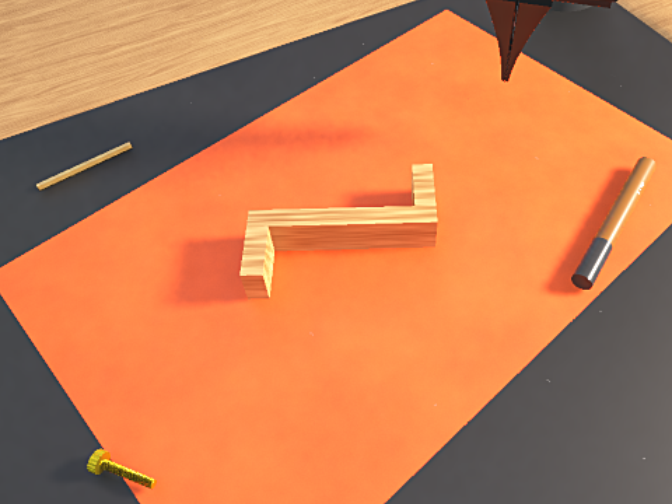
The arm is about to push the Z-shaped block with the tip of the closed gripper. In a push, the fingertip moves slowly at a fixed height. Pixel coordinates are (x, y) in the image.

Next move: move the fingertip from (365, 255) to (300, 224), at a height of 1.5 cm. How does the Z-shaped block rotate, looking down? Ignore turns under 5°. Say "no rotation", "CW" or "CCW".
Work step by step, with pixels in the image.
In the image, it goes mostly left.
The center of mass is at (343, 229).
The push's line passes below the center of mass.
Pushing left, below the center of mass, turns it clockwise.
Answer: CW
